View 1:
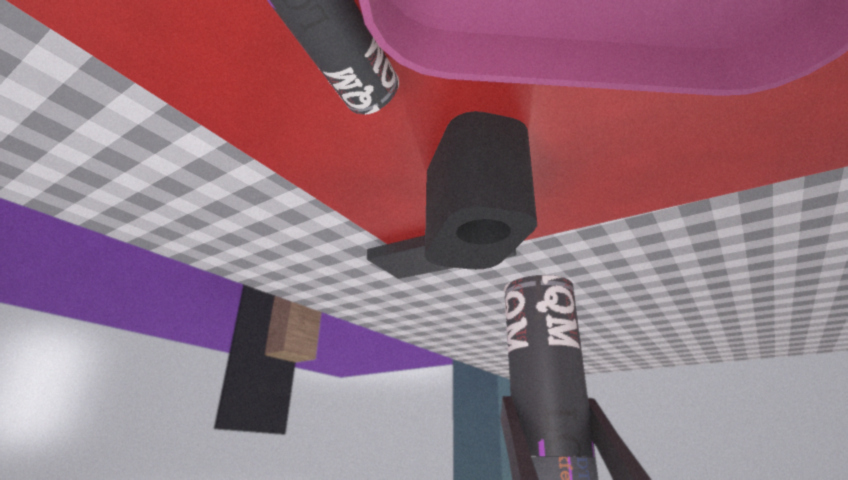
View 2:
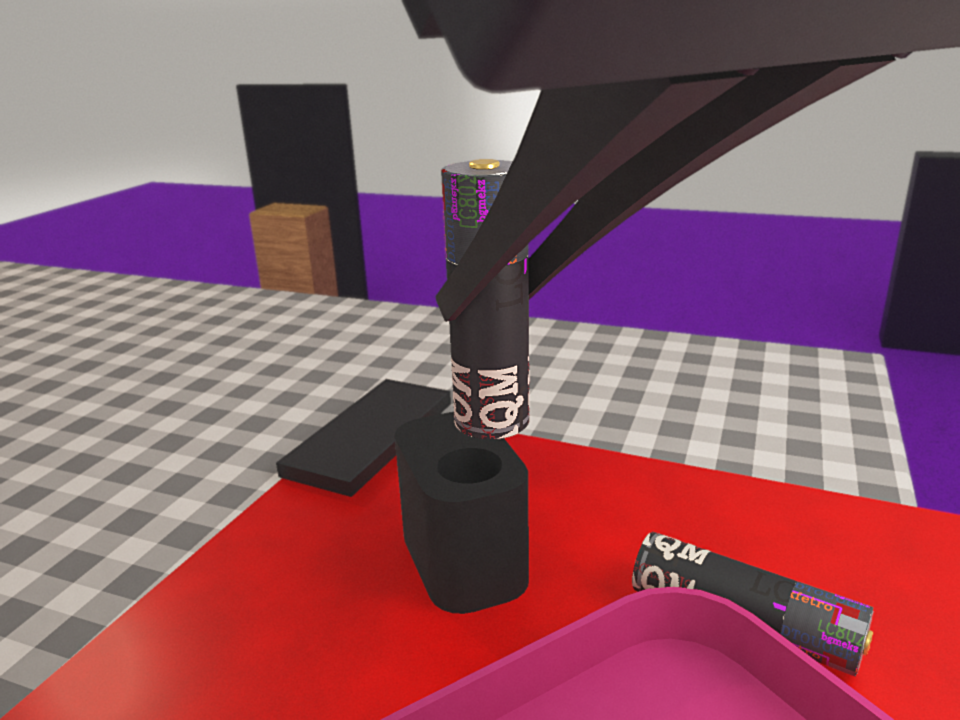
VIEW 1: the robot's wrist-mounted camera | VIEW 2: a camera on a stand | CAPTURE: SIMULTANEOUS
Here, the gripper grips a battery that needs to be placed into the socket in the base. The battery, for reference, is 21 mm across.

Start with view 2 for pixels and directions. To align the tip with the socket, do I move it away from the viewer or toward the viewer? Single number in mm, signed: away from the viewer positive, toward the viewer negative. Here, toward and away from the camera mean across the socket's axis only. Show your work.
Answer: View 2: tip at (492, 420), socket at (469, 465)
View 1: tip at (538, 286), socket at (483, 232)
Let g be the gap along the axis, d the offset away from view 2's camera, and s the offset to the right in view 2
s ≈ 7.4 mm
In view 2 it looks 11.9 mm out along the axis: 0.85 g + 0.53 d - 0.01 s = 11.9
In view 1 it looks 16.2 mm across the axis (right is positive): -0.66 d - 0.75 s = 16.2
Solving: g = 34.6 mm, d = -33.0 mm
So: 33.0
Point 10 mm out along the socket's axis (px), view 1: (484, 254)
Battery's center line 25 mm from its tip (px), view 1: (545, 368)
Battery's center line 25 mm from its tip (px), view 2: (489, 338)
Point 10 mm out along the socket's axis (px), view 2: (468, 439)
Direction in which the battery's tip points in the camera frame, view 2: [0.03, 0.91, 0.42]
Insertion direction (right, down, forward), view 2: [0.03, 0.91, 0.42]
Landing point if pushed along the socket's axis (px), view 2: (495, 524)
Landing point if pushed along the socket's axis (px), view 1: (529, 190)
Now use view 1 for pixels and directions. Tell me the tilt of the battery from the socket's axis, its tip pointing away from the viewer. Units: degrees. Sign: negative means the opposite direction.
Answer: 0
